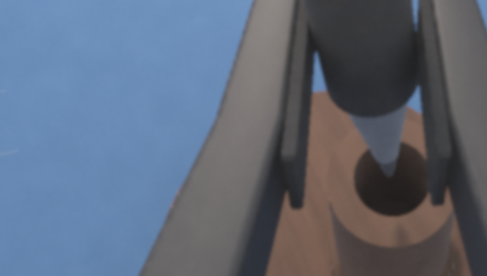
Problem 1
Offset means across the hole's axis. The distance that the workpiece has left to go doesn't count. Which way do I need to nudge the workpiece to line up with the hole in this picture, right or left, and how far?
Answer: Right, 0.6 mm

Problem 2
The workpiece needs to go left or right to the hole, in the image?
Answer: Right

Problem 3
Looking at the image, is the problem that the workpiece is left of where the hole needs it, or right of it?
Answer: It's left of it.

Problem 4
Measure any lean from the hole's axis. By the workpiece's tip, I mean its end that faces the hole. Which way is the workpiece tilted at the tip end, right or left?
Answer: Right

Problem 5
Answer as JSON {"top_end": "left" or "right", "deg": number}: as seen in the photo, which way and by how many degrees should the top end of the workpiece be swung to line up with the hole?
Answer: {"top_end": "right", "deg": 5}

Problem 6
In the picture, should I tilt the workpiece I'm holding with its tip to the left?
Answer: Yes

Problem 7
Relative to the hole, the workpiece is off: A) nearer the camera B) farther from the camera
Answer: A

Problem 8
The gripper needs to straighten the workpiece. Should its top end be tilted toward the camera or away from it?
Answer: toward
